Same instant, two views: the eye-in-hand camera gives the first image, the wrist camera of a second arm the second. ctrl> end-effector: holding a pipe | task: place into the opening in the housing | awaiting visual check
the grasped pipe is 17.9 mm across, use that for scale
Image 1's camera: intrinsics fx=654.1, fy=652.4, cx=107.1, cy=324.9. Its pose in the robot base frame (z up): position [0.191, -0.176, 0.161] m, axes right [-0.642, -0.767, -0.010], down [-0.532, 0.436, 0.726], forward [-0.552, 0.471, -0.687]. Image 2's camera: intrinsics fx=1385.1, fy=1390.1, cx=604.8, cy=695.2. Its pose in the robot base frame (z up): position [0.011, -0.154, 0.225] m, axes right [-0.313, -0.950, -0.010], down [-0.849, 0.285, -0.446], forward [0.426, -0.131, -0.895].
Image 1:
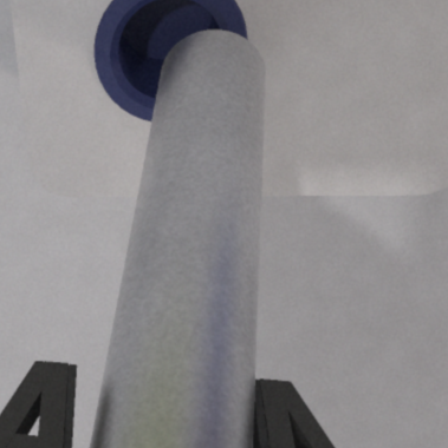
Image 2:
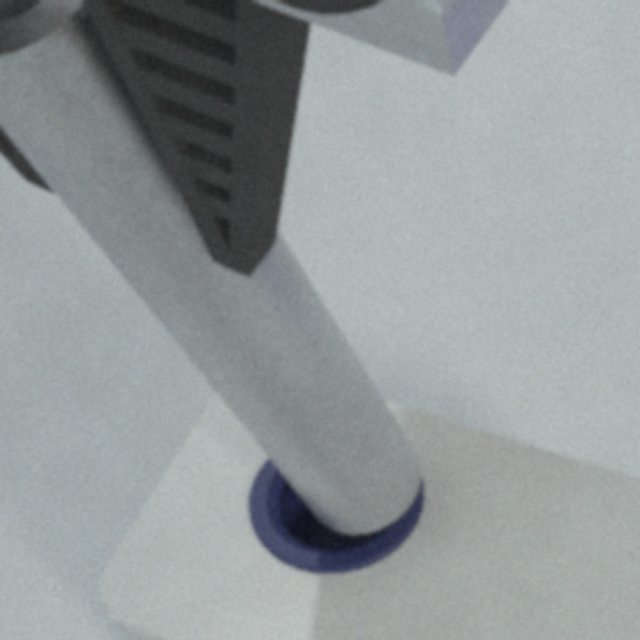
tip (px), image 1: (212, 78)
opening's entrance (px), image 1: (170, 54)
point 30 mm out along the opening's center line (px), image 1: (181, 143)
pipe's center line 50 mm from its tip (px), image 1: (186, 308)
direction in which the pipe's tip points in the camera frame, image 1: [0.16, -0.81, 0.57]
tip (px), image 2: (364, 481)
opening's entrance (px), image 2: (335, 495)
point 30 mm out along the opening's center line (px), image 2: (295, 369)
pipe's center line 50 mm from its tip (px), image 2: (213, 267)
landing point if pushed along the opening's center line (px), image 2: (373, 511)
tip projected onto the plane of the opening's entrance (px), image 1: (208, 58)
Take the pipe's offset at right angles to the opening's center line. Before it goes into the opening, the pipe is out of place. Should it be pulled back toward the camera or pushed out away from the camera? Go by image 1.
Pulled back
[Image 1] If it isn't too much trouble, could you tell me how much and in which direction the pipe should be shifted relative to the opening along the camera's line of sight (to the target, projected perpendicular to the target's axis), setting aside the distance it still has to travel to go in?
2.3 mm toward the camera
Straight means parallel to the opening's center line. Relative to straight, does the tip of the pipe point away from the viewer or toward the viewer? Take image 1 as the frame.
toward
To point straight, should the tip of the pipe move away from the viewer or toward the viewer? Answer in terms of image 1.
away
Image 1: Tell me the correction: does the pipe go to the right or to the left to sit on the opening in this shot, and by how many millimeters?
To the left, 6.5 millimeters
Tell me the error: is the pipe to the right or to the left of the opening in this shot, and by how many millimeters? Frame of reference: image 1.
To the right, 6.5 millimeters
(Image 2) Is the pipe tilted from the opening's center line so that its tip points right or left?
right
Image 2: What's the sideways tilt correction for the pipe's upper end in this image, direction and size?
Right, 12.0°
